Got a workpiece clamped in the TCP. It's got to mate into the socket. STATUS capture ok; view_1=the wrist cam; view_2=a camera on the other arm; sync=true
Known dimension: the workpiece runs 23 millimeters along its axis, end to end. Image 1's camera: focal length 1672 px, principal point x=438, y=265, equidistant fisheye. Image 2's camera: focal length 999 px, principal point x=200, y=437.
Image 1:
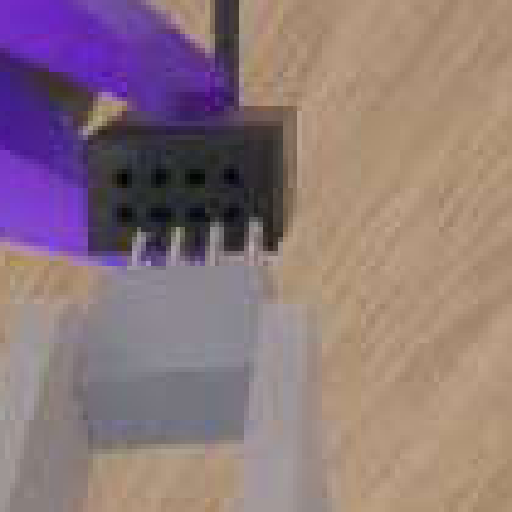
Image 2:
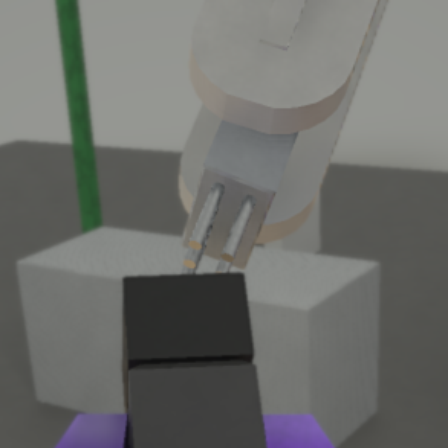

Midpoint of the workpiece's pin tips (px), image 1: x=202, y=247
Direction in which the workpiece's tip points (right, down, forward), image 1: [0.00, -0.60, 0.80]
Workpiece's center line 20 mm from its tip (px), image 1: x=174, y=390
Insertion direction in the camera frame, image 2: [0.09, 0.91, -0.40]
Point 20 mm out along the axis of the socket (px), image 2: x=163, y=161
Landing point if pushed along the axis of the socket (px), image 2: x=208, y=337

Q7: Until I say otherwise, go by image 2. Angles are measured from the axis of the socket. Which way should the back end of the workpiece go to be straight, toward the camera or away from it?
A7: Toward the camera, by 4°.

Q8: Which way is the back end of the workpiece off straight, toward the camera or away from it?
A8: Away from the camera, by 4°.
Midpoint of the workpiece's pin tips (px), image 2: x=202, y=278

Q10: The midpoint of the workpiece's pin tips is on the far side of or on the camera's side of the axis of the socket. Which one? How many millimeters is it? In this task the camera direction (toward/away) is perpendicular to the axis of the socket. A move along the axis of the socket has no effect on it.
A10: Far side, 4 mm

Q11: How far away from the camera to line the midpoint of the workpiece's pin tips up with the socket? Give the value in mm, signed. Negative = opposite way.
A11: -4
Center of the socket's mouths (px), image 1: x=177, y=196

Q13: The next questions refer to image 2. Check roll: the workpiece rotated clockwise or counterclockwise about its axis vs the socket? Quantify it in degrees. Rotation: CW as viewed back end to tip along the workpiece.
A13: Counterclockwise, 6°
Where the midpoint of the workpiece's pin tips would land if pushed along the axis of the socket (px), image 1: x=213, y=230
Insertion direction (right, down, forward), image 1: [0.01, -0.23, 0.97]

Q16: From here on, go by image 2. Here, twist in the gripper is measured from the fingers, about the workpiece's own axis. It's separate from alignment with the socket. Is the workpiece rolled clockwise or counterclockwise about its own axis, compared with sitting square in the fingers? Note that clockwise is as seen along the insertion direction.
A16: Counterclockwise

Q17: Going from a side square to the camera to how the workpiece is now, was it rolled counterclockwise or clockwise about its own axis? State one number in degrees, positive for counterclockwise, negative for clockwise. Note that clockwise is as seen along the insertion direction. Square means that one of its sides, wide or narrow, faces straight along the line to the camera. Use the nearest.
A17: -2
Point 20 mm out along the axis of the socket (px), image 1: x=138, y=241

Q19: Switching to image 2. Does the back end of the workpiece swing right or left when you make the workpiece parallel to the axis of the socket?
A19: Left

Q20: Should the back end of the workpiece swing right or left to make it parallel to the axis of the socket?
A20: Left
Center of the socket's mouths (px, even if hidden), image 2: x=178, y=322
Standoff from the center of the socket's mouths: 7 mm

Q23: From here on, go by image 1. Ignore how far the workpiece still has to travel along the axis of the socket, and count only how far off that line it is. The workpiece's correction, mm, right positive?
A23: -3 mm
